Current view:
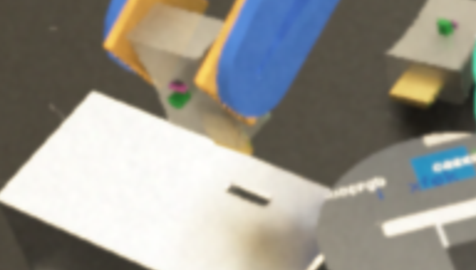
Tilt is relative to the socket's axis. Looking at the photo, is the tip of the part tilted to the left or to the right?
To the right.
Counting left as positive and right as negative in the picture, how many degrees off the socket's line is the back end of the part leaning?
5°
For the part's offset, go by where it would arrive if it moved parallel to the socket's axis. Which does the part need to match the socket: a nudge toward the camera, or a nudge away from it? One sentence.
It needs a nudge toward the camera.
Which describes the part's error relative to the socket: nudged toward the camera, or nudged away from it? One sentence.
It's nudged away from the camera.
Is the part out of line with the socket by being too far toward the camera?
No
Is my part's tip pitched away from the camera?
No.
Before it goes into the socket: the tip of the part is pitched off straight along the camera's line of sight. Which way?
Toward the lens
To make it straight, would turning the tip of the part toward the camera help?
No
